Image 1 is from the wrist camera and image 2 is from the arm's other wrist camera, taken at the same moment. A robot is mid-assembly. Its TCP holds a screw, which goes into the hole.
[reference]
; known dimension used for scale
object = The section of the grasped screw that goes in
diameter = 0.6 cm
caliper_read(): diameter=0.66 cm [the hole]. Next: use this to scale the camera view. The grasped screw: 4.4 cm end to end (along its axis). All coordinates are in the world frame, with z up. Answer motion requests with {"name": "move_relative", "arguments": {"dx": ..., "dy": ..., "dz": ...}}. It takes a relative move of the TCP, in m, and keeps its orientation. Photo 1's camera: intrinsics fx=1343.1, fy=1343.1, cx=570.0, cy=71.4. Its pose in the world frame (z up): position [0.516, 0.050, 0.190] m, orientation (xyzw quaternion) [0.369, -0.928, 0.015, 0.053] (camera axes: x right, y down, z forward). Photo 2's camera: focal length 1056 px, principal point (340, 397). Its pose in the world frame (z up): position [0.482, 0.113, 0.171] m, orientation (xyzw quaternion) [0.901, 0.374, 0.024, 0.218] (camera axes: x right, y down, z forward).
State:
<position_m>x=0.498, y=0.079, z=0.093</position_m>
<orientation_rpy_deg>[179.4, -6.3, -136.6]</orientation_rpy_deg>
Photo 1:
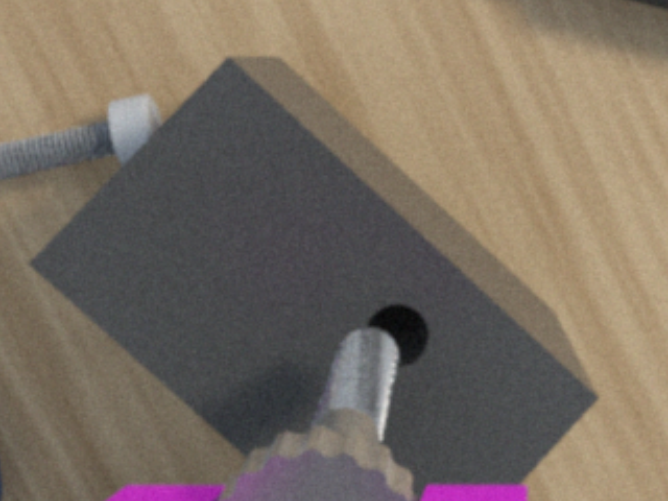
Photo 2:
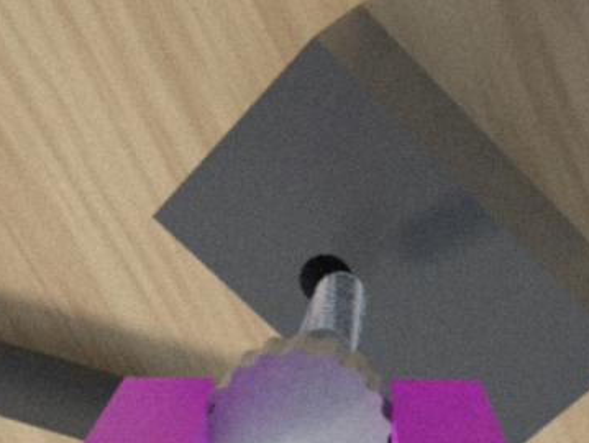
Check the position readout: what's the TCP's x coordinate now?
0.498

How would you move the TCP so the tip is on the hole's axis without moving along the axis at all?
{"name": "move_relative", "arguments": {"dx": -0.002, "dy": -0.002, "dz": 0.000}}
